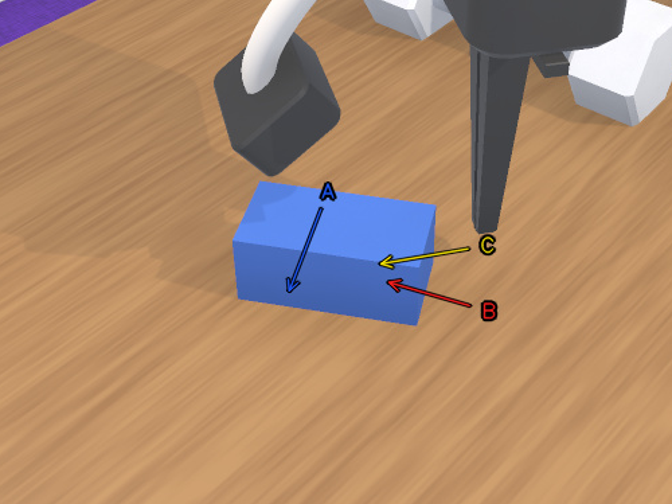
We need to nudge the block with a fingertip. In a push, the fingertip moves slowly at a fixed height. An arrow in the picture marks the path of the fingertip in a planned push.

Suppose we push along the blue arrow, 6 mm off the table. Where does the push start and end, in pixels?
From (321, 208) to (289, 290)

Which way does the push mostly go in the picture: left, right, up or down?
down

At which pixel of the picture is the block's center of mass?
(336, 252)

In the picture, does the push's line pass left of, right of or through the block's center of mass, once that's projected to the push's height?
Left of it

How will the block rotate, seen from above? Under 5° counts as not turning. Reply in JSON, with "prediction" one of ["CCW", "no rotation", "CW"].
{"prediction": "CCW"}
